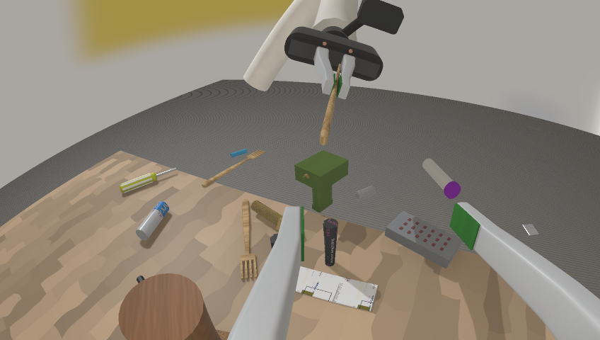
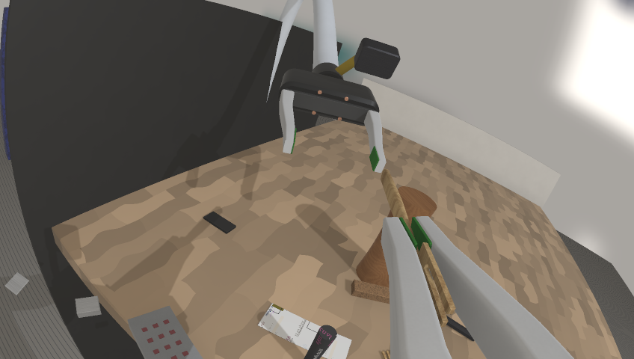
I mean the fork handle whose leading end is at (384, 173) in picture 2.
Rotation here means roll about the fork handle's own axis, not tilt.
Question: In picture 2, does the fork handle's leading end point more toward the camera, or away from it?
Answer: Away
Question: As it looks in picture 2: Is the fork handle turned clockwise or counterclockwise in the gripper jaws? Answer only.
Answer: Clockwise
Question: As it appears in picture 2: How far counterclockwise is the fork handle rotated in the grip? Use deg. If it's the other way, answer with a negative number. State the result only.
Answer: -11
